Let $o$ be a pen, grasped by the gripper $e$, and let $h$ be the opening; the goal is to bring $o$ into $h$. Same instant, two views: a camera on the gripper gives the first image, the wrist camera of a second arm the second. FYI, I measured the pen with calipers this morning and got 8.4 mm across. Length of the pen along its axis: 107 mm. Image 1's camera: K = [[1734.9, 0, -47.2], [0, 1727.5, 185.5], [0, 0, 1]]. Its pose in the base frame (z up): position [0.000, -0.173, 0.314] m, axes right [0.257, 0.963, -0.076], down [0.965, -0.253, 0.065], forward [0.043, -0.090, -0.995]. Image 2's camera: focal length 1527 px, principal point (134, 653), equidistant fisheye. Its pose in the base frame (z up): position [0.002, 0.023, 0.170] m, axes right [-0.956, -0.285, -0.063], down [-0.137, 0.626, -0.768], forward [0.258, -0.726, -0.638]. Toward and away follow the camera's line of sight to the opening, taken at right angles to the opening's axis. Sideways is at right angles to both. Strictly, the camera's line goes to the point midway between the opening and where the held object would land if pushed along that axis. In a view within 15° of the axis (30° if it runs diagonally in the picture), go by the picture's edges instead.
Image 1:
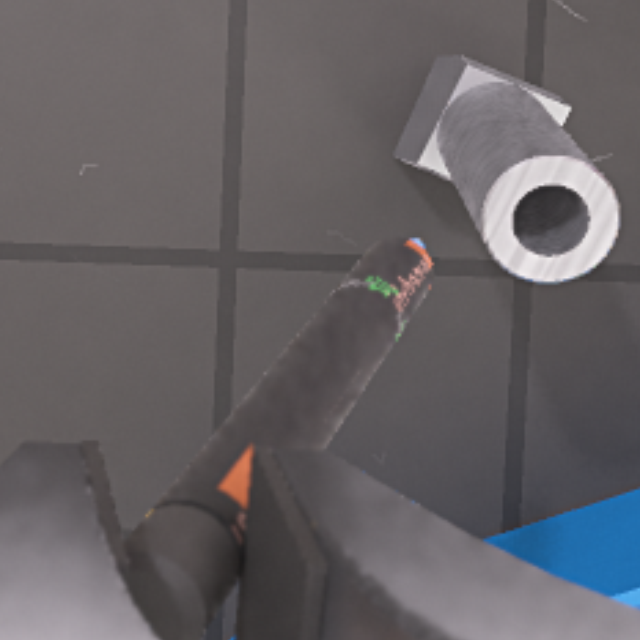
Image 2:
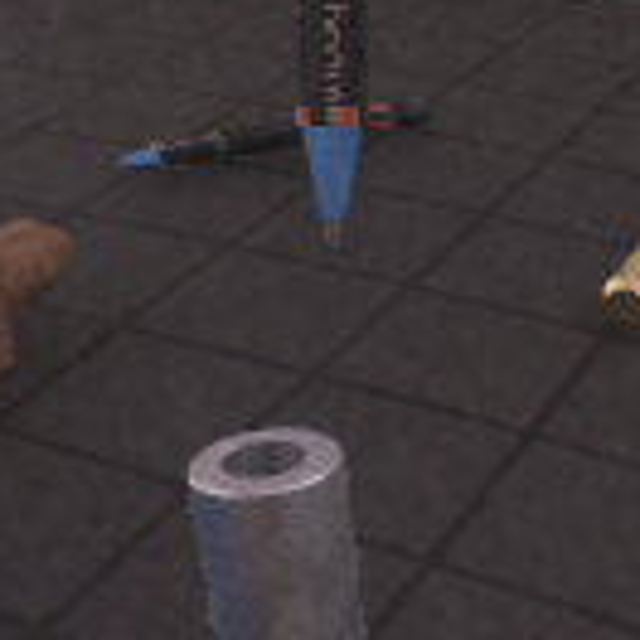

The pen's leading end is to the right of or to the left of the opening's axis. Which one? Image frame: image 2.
Right
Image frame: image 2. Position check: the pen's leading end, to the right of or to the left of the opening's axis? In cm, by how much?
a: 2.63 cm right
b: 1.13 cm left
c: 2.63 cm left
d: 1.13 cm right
d
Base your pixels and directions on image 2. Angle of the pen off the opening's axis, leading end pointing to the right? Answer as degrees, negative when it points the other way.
-9
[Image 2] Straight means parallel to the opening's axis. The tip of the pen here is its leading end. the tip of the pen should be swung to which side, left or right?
right
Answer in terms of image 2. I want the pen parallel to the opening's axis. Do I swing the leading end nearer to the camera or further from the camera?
Further
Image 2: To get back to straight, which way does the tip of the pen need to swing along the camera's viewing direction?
Away from the camera
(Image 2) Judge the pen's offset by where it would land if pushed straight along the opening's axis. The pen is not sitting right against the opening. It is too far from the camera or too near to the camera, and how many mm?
Too far from the camera, by 15.5 mm.
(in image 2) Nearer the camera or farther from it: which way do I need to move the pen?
Nearer the camera.
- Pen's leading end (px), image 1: (419, 241)
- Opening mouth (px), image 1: (550, 220)
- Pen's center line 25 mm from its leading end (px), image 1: (379, 295)
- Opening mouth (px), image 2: (263, 459)
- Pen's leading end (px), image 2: (332, 248)
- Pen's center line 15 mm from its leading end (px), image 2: (332, 121)
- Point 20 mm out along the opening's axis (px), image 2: (236, 291)
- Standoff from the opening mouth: 1.89 cm
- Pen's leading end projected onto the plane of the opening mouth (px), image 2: (352, 396)
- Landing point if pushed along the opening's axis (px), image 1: (404, 202)
